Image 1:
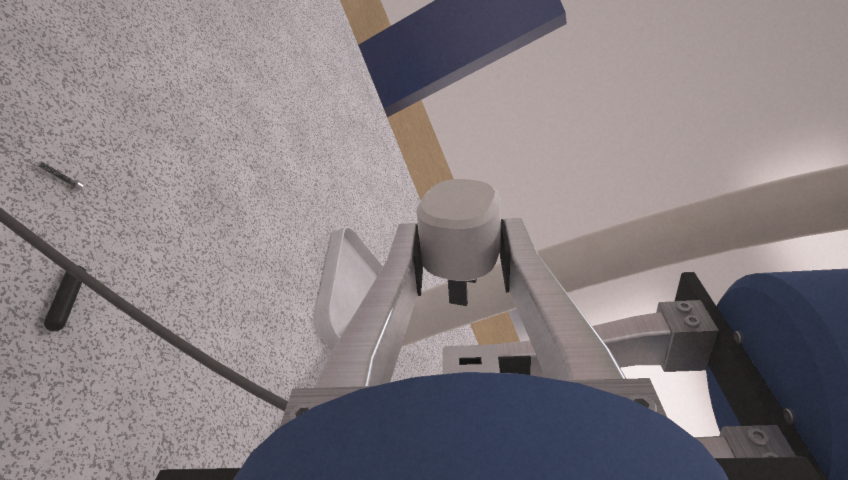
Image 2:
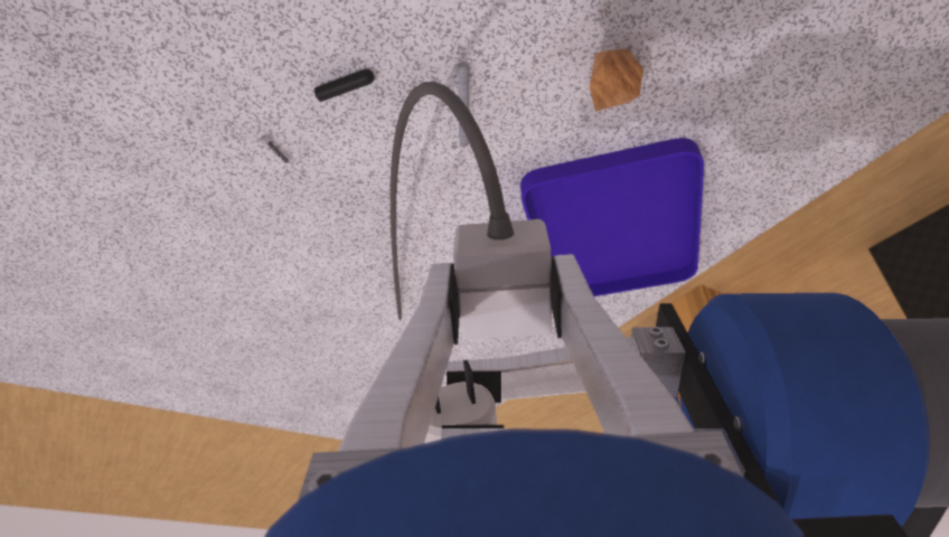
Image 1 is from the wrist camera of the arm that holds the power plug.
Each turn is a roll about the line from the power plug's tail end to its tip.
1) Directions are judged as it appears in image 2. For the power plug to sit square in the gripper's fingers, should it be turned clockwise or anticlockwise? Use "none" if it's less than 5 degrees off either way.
clockwise
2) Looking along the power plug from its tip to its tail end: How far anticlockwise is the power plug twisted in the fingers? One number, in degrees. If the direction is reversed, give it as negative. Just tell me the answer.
17
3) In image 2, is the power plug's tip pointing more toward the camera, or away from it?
toward
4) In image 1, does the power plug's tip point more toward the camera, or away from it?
away
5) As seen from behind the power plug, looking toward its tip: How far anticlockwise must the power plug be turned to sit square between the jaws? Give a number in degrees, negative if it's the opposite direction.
17
